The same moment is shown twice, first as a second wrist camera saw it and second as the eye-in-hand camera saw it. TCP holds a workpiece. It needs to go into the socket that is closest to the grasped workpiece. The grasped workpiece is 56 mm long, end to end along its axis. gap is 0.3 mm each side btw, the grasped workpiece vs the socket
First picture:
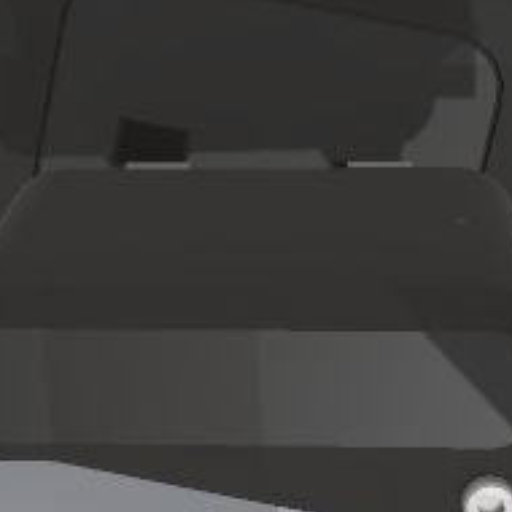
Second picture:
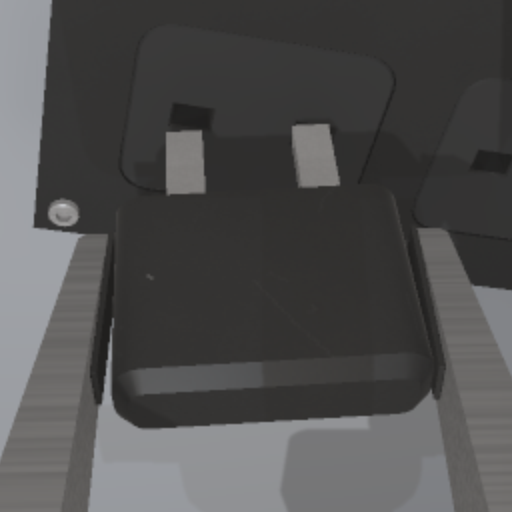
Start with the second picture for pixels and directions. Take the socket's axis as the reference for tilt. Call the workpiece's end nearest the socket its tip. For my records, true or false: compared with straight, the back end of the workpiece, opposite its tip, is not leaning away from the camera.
False
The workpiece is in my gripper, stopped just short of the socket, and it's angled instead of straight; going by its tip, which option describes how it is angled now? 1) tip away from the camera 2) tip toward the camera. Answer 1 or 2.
2
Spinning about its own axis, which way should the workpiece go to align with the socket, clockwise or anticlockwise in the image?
It should go clockwise.
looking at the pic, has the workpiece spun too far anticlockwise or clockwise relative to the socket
anticlockwise
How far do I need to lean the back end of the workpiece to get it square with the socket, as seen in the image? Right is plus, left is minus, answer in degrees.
-2°
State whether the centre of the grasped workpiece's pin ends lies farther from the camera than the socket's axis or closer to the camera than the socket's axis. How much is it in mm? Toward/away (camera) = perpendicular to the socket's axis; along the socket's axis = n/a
closer, 0.3 mm
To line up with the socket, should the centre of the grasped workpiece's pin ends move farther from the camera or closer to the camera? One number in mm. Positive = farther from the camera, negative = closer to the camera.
+0.3
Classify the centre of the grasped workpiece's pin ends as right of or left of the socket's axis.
left
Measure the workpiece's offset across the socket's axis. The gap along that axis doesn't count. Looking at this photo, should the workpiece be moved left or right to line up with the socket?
It should be moved right.
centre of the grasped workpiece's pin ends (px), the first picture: (269, 180)
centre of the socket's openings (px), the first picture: (257, 170)
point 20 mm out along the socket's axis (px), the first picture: (256, 237)
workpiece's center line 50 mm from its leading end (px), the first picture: (243, 355)
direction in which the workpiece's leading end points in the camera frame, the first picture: [0.10, -0.19, 0.98]
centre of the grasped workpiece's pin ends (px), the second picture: (247, 135)
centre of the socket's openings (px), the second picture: (253, 127)
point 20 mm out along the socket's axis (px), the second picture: (257, 201)
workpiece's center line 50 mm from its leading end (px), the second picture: (270, 366)
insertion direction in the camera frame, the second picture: [-0.02, -0.70, 0.72]
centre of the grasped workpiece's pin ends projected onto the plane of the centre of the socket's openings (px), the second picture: (246, 126)
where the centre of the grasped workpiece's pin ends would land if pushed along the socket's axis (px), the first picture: (269, 172)
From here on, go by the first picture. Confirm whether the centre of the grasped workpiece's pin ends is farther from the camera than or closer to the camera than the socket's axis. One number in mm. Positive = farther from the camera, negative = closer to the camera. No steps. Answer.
+0.2
